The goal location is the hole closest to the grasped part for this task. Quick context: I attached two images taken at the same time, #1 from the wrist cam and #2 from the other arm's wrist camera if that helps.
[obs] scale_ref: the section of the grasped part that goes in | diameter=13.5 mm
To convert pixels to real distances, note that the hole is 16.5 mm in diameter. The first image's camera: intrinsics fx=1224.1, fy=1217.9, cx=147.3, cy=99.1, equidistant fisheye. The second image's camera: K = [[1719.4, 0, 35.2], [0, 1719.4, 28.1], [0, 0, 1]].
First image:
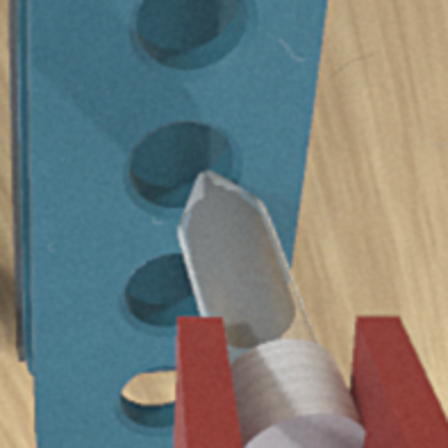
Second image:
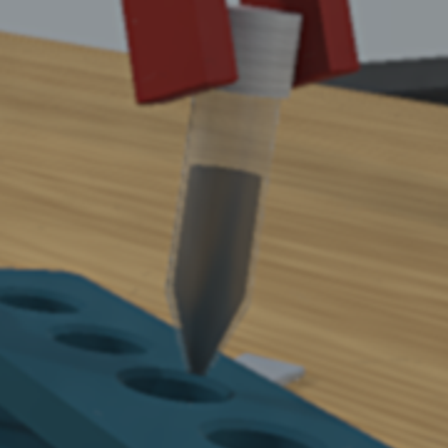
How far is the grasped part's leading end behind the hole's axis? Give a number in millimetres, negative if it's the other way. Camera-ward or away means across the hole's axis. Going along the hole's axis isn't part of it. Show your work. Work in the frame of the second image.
The second image: tip at (196, 372), hole at (175, 384)
The first image: tip at (207, 179), hole at (183, 171)
Let g be the gap along the axis, d the offset away from the second image's camera, and s the offset to the right in the second image
s ≈ 3.1 mm
In the second image it looks 2.4 mm out along the axis: 0.97 g + 0.25 d = 2.4
In the first image it looks 3.1 mm across the axis (right is positive): 0.76 d + 0.65 s = 3.1
Solving: g = 2.1 mm, d = 1.4 mm
Answer: 1.4
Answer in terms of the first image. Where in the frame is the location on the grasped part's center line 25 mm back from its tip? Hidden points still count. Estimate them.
(242, 283)
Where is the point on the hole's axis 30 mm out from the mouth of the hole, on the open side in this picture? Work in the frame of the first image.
(223, 297)
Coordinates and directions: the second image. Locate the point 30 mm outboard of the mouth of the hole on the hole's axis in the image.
(202, 196)
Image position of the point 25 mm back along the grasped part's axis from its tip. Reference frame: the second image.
(219, 216)
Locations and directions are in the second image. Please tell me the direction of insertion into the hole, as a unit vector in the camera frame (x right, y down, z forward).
[-0.13, 0.99, 0.07]
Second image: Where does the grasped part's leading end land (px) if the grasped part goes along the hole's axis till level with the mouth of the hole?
(195, 385)
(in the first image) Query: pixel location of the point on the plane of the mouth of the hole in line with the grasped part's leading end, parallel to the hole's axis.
(204, 171)
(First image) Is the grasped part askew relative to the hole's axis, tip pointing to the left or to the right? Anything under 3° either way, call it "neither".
neither
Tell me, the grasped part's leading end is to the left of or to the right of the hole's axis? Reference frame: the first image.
right
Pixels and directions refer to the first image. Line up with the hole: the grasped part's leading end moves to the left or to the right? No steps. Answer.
left
